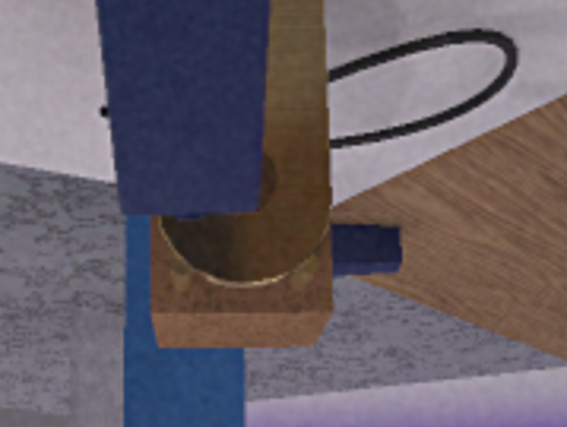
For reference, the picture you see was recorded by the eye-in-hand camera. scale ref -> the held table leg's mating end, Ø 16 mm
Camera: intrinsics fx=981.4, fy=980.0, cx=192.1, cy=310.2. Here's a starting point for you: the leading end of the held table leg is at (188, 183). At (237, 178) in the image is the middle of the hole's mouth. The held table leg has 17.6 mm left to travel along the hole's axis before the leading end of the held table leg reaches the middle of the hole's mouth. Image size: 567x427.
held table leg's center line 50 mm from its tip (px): (185, 59)
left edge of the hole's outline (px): (197, 176)
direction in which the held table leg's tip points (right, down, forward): [0.01, 0.23, 0.97]
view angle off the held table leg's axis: 20°
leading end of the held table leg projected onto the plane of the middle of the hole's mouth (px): (189, 212)
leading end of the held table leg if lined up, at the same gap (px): (240, 145)
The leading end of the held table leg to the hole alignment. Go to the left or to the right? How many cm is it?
right, 1.0 cm
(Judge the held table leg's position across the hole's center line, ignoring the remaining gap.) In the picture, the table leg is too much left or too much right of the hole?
Too much left
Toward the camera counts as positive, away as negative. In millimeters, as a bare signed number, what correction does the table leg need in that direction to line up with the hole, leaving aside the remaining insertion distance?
-8
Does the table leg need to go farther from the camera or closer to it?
Farther from the camera, by 8 mm.
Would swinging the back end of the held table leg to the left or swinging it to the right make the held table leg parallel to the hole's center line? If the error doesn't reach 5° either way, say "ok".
ok
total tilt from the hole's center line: 0°
